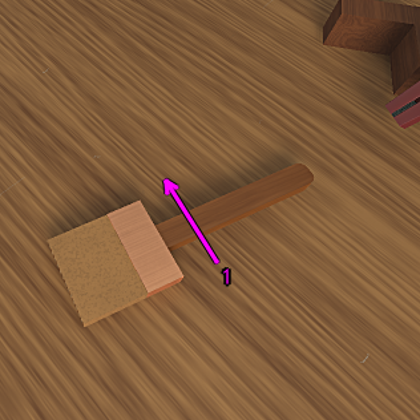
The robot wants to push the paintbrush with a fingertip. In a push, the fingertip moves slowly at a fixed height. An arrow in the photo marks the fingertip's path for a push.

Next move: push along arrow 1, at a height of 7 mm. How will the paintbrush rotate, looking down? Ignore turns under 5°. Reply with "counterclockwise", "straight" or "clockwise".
counterclockwise
